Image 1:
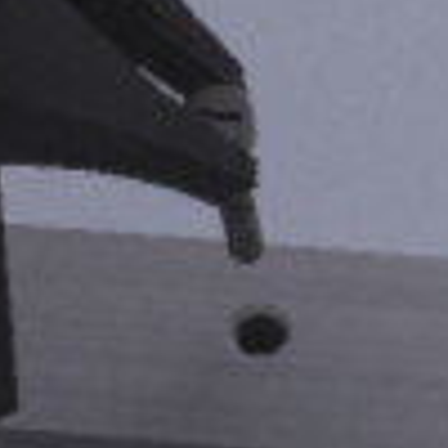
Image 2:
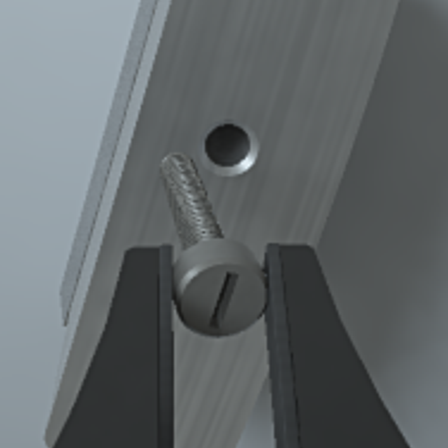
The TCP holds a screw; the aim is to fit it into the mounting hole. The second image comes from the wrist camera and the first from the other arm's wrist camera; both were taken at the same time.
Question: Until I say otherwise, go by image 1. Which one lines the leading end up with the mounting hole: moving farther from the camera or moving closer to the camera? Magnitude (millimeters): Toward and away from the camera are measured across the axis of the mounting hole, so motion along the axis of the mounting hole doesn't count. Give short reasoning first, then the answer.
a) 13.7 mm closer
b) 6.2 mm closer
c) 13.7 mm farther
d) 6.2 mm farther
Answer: Image 1: leading end at (247, 249), mounting hole at (258, 331)
Image 2: leading end at (177, 168), mounting hole at (228, 148)
Let g be the gap along the axis, d the offset away from image 1's camera, and s the offset to the right in image 1
s ≈ 0.7 mm
In image 1 it looks 9.0 mm out along the axis: 0.52 g + 0.85 d = 9.0
In image 2 it looks -6.0 mm across the axis (right is positive): -0.99 d + 0.15 s = -6.0
Solving: g = 7.2 mm, d = 6.2 mm
Final answer: b
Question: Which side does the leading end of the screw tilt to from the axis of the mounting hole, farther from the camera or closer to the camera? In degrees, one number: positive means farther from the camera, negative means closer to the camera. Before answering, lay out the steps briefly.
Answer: If it were straight, the screw would be seen about 33° from end-on
It's seen about 27° from end-on
Its tail end leans 33 - 27 = 6° closer to the camera, so its leading end points farther from the camera
Final answer: 6
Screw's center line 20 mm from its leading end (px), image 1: (227, 163)
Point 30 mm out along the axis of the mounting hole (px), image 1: (226, 181)
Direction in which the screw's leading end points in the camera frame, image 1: [0.11, 0.35, 0.93]
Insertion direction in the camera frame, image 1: [0.12, 0.44, 0.89]
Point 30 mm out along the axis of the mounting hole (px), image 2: (253, 261)
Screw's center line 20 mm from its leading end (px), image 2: (204, 245)
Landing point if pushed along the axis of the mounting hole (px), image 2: (176, 146)
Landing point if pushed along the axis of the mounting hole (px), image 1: (254, 283)
